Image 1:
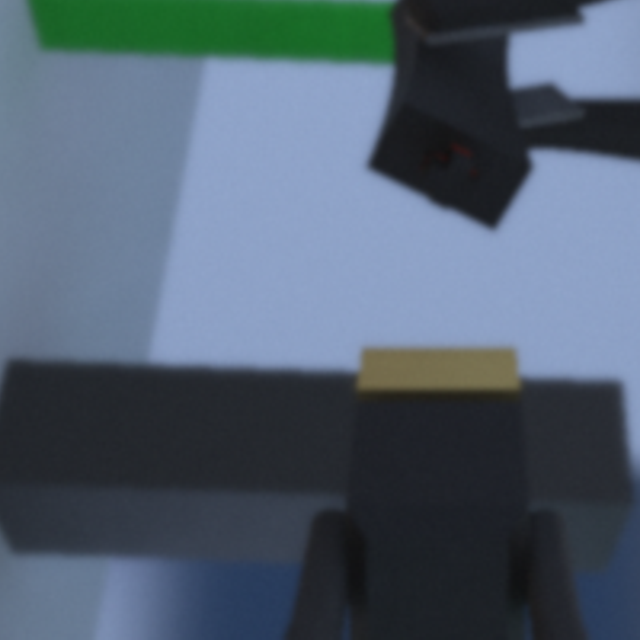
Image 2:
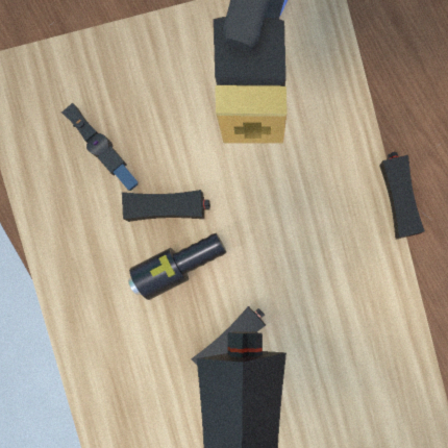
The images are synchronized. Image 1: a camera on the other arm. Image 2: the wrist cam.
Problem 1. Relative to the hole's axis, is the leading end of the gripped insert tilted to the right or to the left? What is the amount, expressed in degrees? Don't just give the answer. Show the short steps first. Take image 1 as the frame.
Leading end at [449, 186]
50 mm back along its center line: [451, 56]
If it were straight, that would be at [449, 45]
The difference has a component of 2.2 px to the right
At about 5.29 px/mm, that's 2.2 / 5.29 = 0.4 mm
Its back end leans asin(0.4 / 50) = 0° that way
Answer: 0°

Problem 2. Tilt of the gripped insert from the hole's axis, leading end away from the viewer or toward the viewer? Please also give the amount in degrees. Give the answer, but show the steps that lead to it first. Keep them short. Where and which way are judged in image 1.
Leading end at [449, 186]
50 mm back along its center line: [451, 56]
If it were straight, that would be at [449, 45]
The difference has a component of 10.1 px away from the viewer
At about 4.85 px/mm, that's 10.1 / 4.85 = 2.1 mm
Its back end leans asin(2.1 / 50) = 2° that way, so its leading end points toward the viewer
Answer: toward, 2°

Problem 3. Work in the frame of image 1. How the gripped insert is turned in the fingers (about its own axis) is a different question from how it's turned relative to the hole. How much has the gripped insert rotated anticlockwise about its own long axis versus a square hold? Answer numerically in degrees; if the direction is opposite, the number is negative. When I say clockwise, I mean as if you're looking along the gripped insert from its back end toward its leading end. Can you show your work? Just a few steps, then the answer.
Across its leading end, its midline runs from [426, 174] to [472, 197]
Square in the fingers, that would run from [423, 186] to [475, 186]
So it's rolled about 28° anticlockwise
Answer: 28

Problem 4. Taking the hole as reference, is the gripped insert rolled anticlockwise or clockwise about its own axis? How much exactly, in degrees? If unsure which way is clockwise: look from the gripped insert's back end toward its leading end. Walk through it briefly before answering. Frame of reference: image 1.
Across its leading end, its midline runs from [426, 174] to [472, 197]
Matched to the hole, that would run from [423, 186] to [475, 186]
So it's rolled about 28° anticlockwise
Answer: anticlockwise, 28°

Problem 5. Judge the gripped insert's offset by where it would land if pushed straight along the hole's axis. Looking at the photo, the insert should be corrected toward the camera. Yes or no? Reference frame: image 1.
Yes
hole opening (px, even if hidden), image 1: [439, 409]
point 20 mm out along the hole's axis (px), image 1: [440, 297]
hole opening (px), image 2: [252, 130]
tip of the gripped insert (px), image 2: [245, 332]
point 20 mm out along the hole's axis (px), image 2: [254, 209]
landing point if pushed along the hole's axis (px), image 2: [239, 128]
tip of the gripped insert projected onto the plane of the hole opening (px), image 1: [450, 434]

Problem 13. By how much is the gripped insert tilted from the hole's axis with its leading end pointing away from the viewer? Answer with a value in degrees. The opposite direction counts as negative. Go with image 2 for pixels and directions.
0
